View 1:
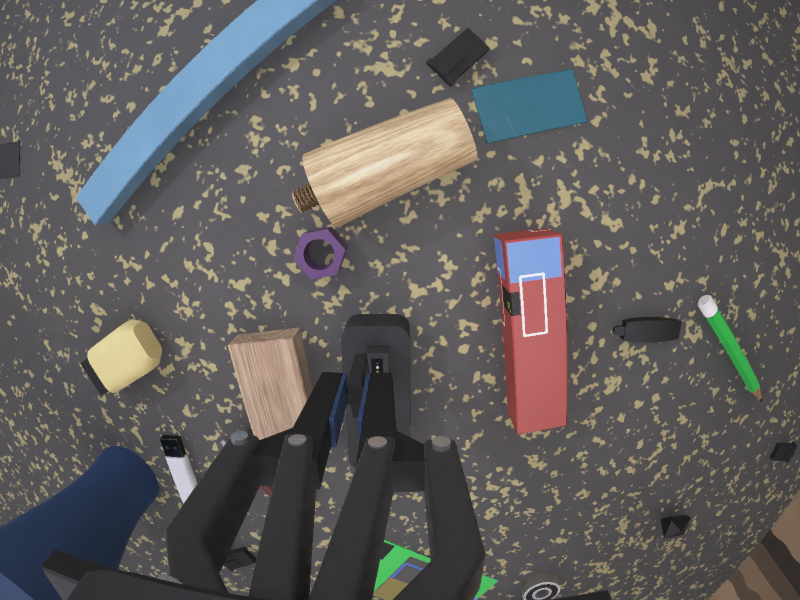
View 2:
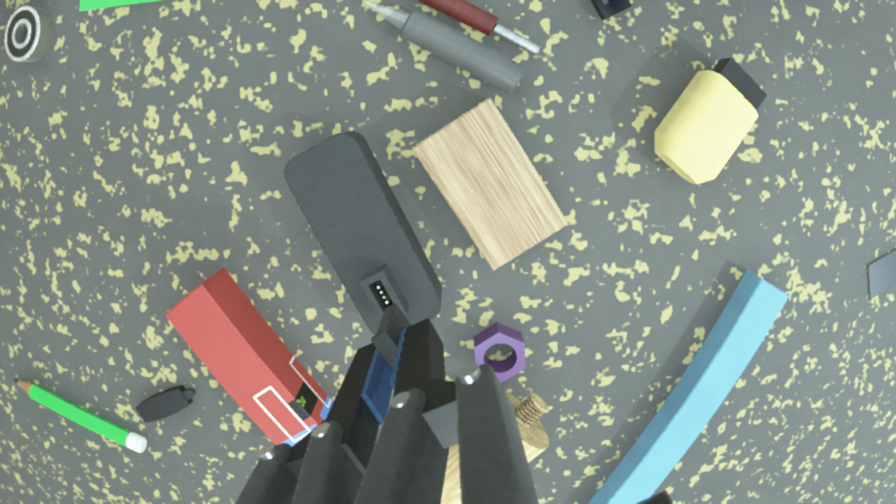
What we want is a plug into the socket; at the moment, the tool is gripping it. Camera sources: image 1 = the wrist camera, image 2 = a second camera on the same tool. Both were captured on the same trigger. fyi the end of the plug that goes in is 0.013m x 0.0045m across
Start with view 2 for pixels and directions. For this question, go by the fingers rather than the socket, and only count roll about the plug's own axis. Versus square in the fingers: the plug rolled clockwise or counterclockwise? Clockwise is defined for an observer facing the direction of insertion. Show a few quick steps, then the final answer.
Across its tip, its midline runs from (389, 305) to (412, 337)
Square in the fingers, that would run from (391, 304) to (410, 338)
So it's rolled about 7° counterclockwise
=> counterclockwise

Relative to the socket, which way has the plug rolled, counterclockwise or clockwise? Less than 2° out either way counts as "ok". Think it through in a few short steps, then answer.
Across its tip, its midline runs from (389, 305) to (412, 337)
Matched to the socket, that would run from (391, 304) to (410, 338)
So it's rolled about 7° counterclockwise
=> counterclockwise

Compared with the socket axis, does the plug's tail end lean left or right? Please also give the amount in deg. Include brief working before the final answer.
Tip at (401, 321)
20 mm back along its center line: (394, 350)
If it were straight, that would be at (394, 350)
The difference has a component of 0.0 px right
At about 3.52 px/mm, that's 0.0 / 3.52 = 0.0 mm
Its tail end leans asin(0.0 / 20) = 0° that way
=> 0°

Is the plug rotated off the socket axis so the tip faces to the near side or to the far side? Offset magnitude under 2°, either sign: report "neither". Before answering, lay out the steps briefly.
Tip at (401, 321)
20 mm back along its center line: (394, 350)
If it were straight, that would be at (394, 350)
The difference has a component of 0.0 px to the far side
At about 3.1 px/mm, that's 0.0 / 3.1 = 0.0 mm
Its tail end leans asin(0.0 / 20) = 0° that way
=> neither

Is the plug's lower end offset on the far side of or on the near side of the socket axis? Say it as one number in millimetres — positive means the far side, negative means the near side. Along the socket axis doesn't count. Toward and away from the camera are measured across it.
1.6

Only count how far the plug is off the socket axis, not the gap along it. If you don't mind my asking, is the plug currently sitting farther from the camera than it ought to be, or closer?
farther
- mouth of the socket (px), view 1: (377, 373)
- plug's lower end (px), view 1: (363, 369)
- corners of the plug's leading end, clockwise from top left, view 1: (354, 353), (366, 352), (371, 383), (360, 384)
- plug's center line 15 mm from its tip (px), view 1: (359, 387)
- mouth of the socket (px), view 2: (383, 299)
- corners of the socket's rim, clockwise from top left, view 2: (367, 285), (380, 279), (398, 312), (386, 318)
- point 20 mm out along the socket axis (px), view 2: (374, 323)
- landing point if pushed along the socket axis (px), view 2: (404, 309)
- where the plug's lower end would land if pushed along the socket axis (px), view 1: (365, 358)
